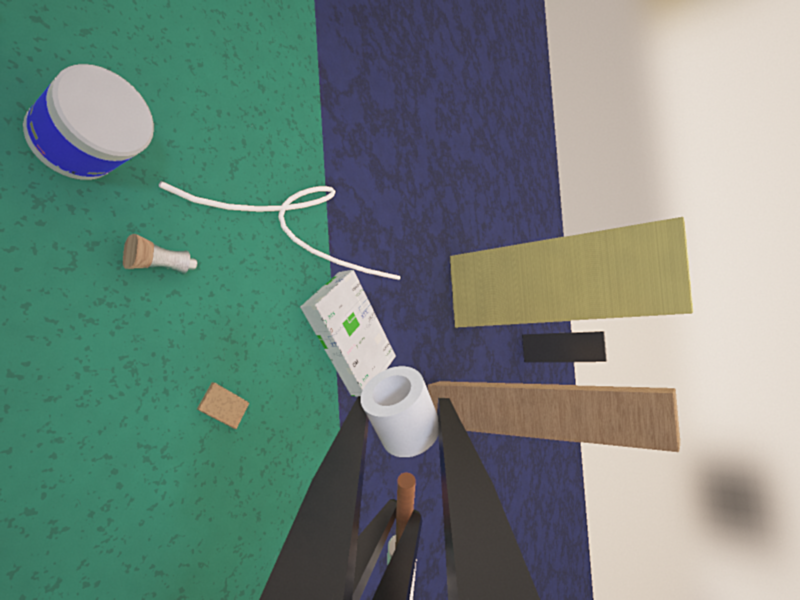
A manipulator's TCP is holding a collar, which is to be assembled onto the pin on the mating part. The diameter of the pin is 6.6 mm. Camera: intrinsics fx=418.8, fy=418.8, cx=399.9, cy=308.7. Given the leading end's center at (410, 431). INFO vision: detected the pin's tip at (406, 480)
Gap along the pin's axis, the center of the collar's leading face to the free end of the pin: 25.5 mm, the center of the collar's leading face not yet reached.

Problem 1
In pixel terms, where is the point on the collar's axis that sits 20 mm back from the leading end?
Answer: (391, 390)
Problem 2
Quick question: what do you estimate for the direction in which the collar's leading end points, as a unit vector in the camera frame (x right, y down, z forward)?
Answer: [0.31, 0.79, 0.54]
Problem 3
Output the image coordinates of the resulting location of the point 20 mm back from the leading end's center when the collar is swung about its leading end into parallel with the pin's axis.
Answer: (413, 388)
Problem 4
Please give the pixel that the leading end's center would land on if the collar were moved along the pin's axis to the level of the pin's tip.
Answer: (408, 476)
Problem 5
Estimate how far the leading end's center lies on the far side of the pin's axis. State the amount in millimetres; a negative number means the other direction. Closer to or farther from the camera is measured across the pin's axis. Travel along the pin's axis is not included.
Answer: 1.6
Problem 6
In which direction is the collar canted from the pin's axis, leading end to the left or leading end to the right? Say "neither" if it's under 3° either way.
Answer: Right
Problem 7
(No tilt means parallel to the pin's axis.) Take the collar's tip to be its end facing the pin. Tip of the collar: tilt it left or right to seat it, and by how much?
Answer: Left by 19°
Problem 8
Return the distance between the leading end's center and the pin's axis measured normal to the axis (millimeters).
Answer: 1.7 mm
